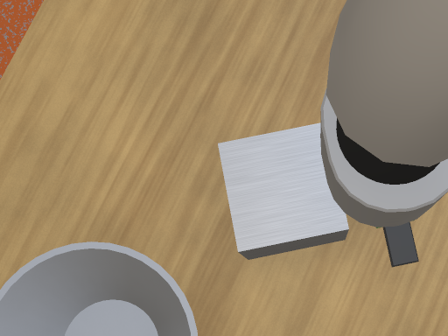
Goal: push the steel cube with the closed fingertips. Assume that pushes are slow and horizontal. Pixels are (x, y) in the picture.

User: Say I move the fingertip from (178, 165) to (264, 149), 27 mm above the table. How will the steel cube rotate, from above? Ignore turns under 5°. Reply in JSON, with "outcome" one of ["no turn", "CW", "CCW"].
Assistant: {"outcome": "CW"}
